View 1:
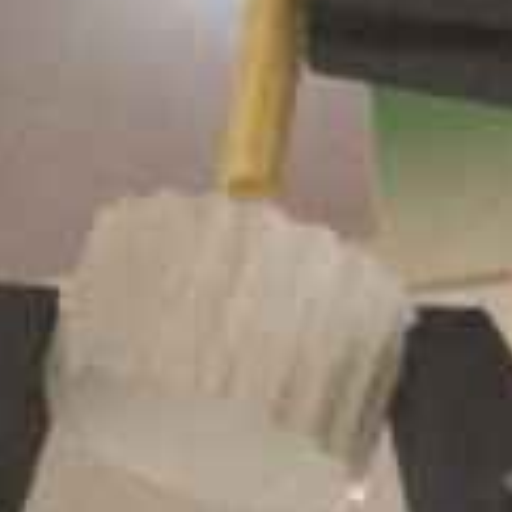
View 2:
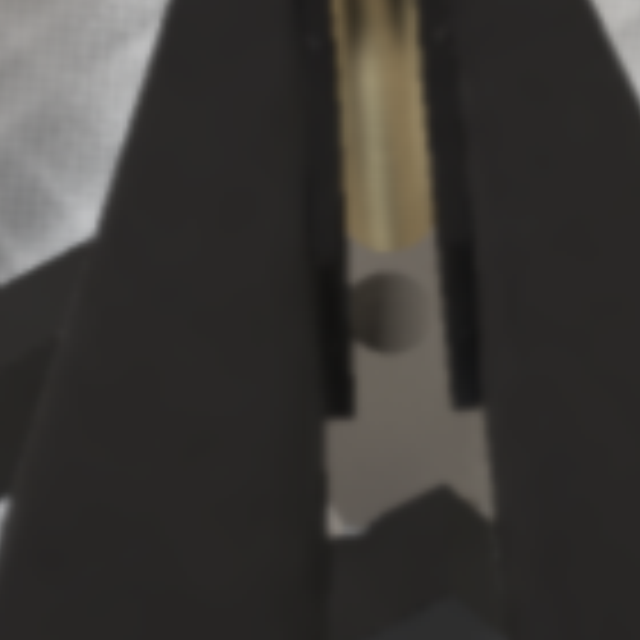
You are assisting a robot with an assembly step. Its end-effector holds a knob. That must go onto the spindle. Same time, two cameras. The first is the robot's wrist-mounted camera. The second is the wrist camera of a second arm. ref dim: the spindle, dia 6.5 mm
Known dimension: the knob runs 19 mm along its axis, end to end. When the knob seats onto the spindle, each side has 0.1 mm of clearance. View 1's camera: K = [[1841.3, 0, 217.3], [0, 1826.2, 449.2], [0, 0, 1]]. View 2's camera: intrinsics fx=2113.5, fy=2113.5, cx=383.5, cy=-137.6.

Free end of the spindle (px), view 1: (249,200)
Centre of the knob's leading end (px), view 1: (254,277)
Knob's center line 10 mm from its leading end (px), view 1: (224,365)
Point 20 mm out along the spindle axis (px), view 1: (219,386)
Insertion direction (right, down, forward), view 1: [0.15, -0.96, 0.23]
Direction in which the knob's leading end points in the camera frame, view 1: [0.30, -0.90, 0.31]
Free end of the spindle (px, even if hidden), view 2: (390,223)
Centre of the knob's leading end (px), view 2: (388,312)
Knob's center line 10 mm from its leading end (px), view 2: (382,371)
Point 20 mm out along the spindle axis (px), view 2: (401,381)
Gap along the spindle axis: 8.3 mm
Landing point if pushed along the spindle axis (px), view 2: (383,243)
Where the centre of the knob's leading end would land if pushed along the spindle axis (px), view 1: (266,200)
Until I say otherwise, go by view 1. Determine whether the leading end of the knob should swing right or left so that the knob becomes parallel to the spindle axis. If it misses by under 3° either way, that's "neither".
Left
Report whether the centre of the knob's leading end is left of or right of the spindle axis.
Right
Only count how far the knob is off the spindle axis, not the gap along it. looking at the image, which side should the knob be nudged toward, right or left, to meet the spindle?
left
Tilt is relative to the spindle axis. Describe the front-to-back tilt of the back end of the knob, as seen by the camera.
Leaning toward the camera
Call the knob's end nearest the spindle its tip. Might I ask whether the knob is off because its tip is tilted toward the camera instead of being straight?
No
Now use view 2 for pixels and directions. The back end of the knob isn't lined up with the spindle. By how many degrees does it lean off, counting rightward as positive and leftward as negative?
-5°
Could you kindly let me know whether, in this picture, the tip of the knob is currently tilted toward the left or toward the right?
The tip is tilted toward the right.
